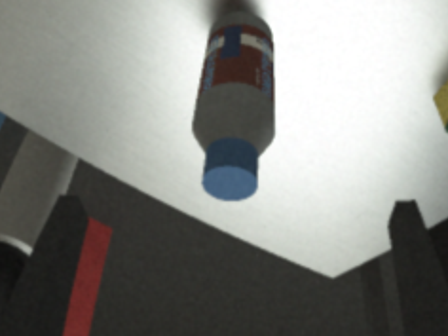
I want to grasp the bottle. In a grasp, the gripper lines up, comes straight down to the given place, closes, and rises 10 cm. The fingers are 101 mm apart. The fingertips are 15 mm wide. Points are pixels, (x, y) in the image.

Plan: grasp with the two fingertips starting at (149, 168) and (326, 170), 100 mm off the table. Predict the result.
It slips out as the fingers close.
